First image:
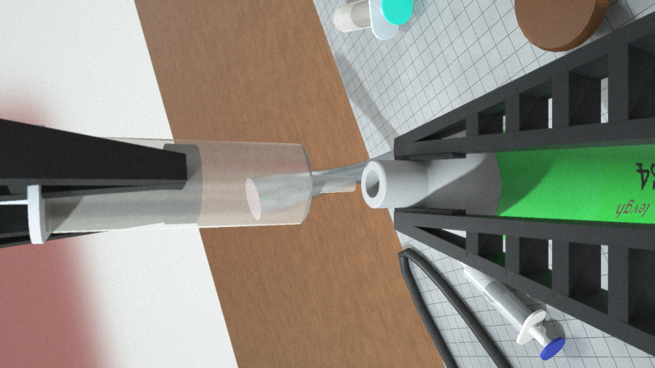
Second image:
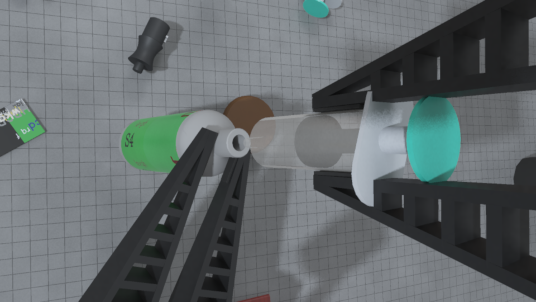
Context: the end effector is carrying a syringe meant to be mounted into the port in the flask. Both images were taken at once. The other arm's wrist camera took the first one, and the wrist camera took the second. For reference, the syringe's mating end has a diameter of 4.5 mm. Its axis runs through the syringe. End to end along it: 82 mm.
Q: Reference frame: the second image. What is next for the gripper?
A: It's lined up and straight, so push it straight in.
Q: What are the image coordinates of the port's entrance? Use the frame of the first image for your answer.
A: [372, 184]
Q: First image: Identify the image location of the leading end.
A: [352, 184]
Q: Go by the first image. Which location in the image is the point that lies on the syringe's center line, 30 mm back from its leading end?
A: [230, 184]
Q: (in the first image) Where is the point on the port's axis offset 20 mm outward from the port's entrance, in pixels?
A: [296, 184]
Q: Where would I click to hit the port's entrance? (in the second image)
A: [239, 142]
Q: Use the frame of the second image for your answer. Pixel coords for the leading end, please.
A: [247, 142]
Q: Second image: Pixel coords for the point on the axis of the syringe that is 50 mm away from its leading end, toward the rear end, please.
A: [341, 141]
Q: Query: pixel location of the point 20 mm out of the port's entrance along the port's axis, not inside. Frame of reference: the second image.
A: [269, 142]
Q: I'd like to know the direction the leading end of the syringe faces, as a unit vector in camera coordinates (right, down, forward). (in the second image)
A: [-0.62, -0.01, 0.79]
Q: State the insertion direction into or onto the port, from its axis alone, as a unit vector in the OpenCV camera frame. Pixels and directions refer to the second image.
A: [-0.62, -0.01, 0.79]
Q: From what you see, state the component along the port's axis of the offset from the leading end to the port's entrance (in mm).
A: 5.5 mm
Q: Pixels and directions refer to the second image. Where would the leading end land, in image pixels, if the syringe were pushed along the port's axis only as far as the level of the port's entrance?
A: [239, 142]
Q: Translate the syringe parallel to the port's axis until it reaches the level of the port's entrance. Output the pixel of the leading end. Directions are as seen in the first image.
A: [372, 184]
